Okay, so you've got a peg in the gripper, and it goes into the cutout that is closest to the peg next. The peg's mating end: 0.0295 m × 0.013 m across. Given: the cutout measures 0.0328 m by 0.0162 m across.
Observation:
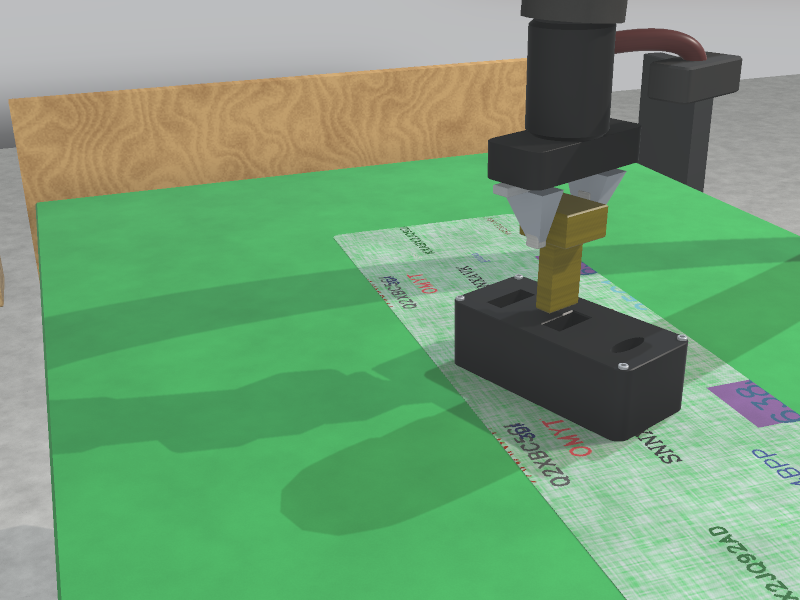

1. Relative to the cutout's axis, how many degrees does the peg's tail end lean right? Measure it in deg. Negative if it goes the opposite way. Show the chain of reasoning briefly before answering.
Tip at (556, 306)
50 mm back along its center line: (561, 238)
If it were straight, that would be at (560, 239)
The difference has a component of 1.6 px right
At about 1.48 px/mm, that's 1.6 / 1.48 = 1.1 mm
Its tail end leans asin(1.1 / 50) = 1° that way, so its tip points left
Final answer: 1
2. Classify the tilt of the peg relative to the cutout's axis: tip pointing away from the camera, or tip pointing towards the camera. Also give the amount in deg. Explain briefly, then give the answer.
Tip at (556, 306)
50 mm back along its center line: (561, 238)
If it were straight, that would be at (560, 239)
The difference has a component of 0.6 px away from the camera
At about 0.49 px/mm, that's 0.6 / 0.49 = 1.2 mm
Its tail end leans asin(1.2 / 50) = 1° that way, so its tip points towards the camera
Final answer: towards, 1°
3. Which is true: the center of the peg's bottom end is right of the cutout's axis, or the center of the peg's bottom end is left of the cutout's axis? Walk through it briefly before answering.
Tip at (556, 306), cutout at (566, 320)
Gap along the axis ≈ 7.4 mm
Pushed straight in, it lands at (556, 316)
Its miss has a component of 10.0 px left
Scale that way ≈ 1.44 px/mm
Offset = 10.0 / 1.44 = 6.9 mm
Final answer: left
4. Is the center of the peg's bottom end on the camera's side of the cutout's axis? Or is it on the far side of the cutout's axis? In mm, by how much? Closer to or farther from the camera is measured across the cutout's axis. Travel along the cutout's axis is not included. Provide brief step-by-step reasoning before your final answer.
Tip at (556, 306), cutout at (566, 320)
Gap along the axis ≈ 7.4 mm
Pushed straight in, it lands at (556, 316)
Its miss has a component of 3.6 px away from the camera
Scale that way ≈ 0.58 px/mm
Offset = 3.6 / 0.58 = 6.2 mm
Final answer: far side, 6.2 mm
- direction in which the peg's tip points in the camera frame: [-0.01, 0.93, 0.37]
